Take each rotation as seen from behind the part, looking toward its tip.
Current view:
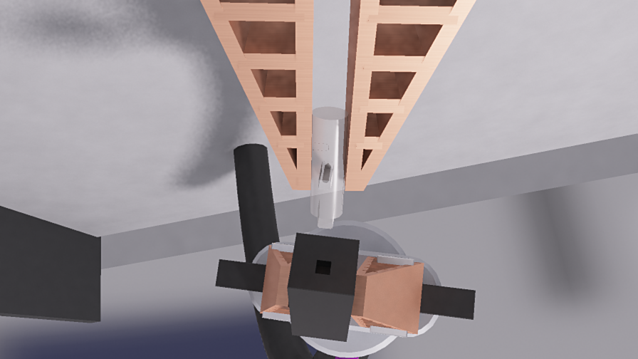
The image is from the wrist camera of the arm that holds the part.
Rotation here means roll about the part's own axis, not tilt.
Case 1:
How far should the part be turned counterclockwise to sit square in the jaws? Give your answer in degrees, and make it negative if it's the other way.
7
